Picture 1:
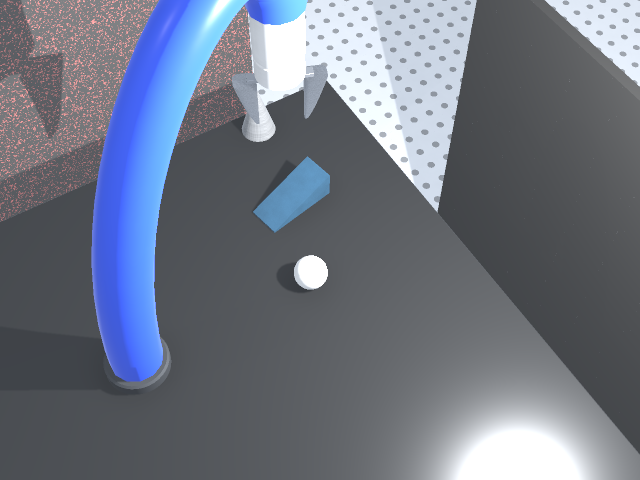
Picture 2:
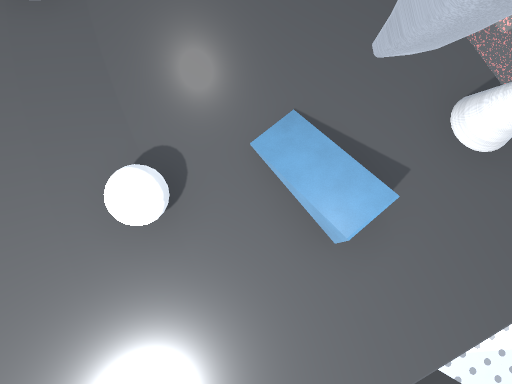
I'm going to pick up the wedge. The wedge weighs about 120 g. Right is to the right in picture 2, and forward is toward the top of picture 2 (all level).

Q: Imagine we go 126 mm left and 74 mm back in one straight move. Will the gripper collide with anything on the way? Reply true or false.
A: false
